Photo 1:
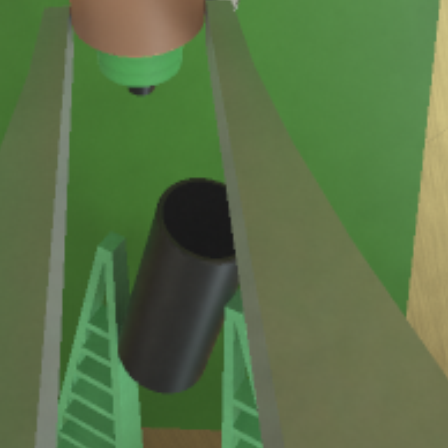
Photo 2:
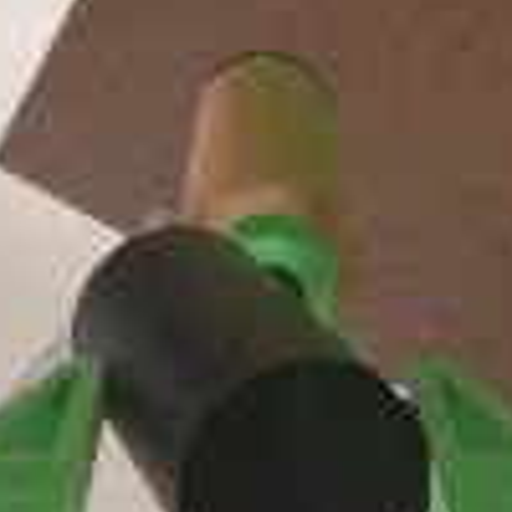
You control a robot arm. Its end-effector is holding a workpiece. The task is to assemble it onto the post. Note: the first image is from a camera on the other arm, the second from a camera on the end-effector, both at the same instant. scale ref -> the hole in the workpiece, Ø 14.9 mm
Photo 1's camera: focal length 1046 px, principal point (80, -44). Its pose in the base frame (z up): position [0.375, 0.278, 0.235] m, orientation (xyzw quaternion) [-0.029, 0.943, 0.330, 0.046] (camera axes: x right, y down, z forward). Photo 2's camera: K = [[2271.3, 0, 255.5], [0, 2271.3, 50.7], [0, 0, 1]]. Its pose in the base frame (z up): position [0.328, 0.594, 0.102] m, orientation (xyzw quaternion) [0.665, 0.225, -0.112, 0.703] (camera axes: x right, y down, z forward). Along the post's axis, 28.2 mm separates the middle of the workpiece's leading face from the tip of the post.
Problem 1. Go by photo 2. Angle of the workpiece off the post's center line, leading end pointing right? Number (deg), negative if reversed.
-14

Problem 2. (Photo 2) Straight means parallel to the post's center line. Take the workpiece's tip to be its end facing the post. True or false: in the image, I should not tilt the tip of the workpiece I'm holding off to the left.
True

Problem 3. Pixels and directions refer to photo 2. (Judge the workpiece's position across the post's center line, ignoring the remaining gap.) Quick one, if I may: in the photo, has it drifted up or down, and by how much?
Up, 5.9 mm

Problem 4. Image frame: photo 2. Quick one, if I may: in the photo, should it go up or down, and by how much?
Down, 5.9 mm
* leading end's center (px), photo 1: (208, 218)
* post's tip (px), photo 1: (141, 87)
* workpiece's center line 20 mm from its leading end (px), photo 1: (183, 288)
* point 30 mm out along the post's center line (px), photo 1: (148, 231)
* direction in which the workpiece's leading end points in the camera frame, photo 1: [0.13, -0.76, -0.63]
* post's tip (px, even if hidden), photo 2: (269, 311)
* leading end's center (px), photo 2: (174, 327)
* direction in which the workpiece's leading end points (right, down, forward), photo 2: [-0.24, -0.13, 0.96]
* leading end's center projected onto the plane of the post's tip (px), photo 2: (185, 249)
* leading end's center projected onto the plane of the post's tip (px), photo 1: (207, 81)

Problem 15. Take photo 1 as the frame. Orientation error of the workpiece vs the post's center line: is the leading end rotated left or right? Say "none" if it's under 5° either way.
right

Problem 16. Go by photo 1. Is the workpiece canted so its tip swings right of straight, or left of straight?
Right
